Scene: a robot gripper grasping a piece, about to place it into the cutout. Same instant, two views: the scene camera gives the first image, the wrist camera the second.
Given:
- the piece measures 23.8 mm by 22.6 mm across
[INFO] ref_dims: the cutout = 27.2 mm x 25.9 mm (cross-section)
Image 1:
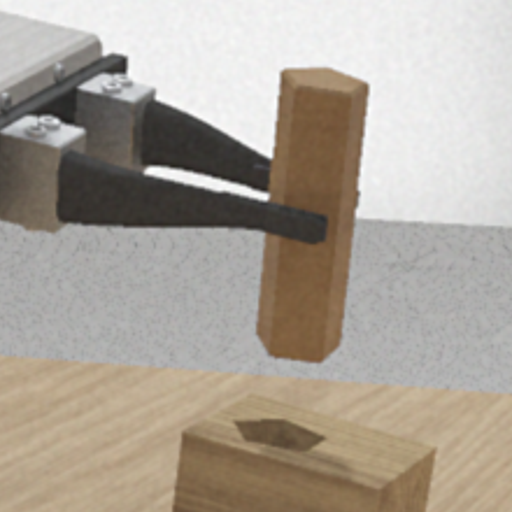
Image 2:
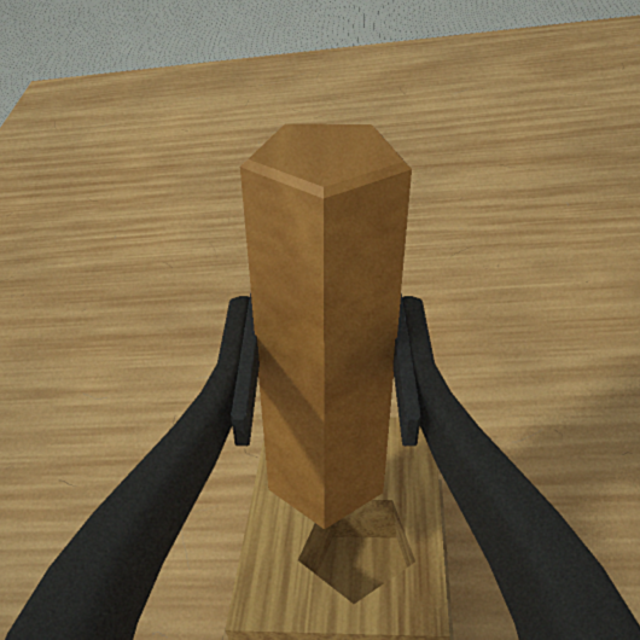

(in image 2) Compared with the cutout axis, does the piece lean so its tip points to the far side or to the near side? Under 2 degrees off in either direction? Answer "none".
none

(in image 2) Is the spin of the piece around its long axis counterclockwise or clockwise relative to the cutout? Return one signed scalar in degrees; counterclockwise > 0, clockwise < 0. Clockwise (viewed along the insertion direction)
3

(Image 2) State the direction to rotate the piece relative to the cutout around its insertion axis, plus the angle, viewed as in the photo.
clockwise, 3°

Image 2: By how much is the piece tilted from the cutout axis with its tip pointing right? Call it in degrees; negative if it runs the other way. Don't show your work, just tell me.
-7

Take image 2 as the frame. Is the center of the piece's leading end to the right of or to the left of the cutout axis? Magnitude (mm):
Left, 4 mm

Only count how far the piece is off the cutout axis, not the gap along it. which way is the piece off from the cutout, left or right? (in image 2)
left

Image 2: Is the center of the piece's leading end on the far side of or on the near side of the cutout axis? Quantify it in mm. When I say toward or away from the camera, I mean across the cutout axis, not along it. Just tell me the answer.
Far side, 1 mm
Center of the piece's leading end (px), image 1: x=297, y=347
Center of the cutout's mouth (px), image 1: x=279, y=434
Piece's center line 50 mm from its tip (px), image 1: x=315, y=174
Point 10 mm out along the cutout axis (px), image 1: x=284, y=400
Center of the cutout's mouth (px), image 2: x=356, y=543
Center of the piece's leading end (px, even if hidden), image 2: x=326, y=478
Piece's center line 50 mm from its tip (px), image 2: x=326, y=292
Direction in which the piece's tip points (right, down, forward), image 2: [0.00, 0.81, 0.59]
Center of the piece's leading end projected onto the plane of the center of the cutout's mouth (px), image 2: x=339, y=542
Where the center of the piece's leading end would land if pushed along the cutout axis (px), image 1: x=285, y=430

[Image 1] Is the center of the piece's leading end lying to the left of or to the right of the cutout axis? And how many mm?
Right, 1 mm

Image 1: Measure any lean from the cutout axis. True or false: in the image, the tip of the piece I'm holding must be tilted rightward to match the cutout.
False

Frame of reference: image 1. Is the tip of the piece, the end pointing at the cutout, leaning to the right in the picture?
Yes
